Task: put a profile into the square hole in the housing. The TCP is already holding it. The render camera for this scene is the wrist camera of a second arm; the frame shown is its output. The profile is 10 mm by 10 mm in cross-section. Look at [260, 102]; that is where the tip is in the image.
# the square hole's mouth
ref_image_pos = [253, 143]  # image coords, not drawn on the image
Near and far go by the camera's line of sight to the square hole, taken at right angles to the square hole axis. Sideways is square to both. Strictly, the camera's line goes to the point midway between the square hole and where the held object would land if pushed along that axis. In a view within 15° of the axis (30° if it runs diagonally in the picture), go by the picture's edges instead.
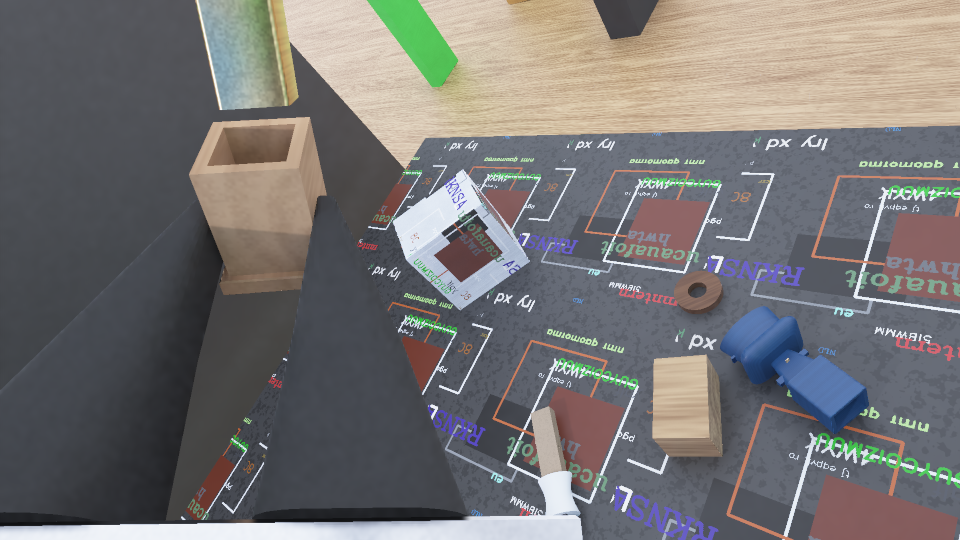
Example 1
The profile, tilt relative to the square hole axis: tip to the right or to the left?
left
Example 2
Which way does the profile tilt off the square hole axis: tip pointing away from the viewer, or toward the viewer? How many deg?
toward, 18°
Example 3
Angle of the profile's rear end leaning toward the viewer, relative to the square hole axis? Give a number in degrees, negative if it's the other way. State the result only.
-18
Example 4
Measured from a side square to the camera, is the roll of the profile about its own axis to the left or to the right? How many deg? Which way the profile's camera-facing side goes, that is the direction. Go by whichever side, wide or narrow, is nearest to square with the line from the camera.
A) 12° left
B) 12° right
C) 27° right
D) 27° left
A
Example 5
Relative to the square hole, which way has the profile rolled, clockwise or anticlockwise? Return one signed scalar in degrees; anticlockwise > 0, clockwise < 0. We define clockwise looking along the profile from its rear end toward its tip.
3
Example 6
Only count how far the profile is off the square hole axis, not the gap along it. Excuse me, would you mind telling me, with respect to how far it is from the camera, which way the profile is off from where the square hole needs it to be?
Too near the camera
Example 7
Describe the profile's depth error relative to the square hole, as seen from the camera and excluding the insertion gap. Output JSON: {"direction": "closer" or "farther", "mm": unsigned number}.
{"direction": "closer", "mm": 3}
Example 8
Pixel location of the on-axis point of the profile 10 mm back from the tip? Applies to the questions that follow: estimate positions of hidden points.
[247, 31]
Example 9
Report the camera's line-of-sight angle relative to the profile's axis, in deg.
83°
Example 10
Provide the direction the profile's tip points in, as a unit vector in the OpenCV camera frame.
[0.04, 0.91, 0.41]
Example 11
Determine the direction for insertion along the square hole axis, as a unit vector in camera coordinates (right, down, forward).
[0.00, 0.74, 0.68]
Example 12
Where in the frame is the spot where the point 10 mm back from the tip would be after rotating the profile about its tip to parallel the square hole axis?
[242, 36]
